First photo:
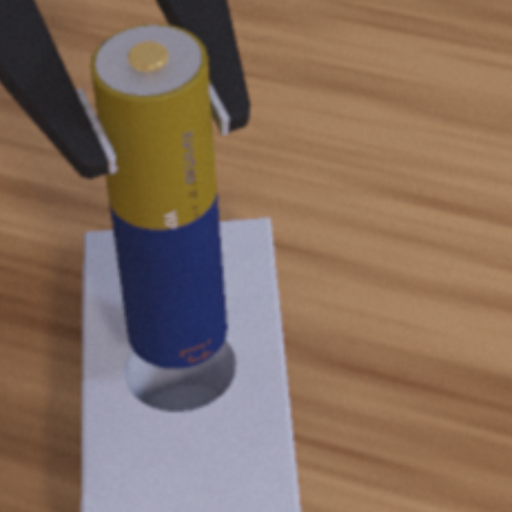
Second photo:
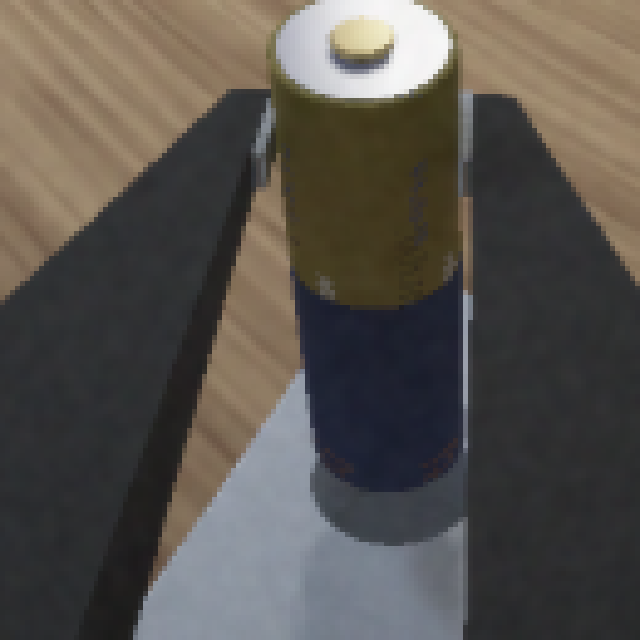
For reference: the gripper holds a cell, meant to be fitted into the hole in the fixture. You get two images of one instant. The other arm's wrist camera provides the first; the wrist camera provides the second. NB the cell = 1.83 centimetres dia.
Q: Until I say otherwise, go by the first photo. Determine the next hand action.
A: It's lined up and straight, so guide it straight in.
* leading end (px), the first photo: (177, 331)
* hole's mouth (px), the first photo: (180, 366)
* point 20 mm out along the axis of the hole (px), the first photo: (172, 294)
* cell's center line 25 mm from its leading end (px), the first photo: (167, 236)
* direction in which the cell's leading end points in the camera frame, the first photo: [0.04, 0.74, 0.67]
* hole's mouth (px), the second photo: (393, 480)
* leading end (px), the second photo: (388, 436)
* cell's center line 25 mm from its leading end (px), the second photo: (379, 312)
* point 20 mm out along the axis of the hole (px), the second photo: (387, 392)
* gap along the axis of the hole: 10.2 mm
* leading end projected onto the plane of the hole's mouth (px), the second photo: (392, 479)
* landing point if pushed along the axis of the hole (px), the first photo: (181, 367)
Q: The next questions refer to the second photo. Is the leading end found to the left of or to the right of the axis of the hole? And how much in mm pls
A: 0.2 mm left
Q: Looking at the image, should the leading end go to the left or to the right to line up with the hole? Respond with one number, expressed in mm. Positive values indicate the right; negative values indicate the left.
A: +0.2
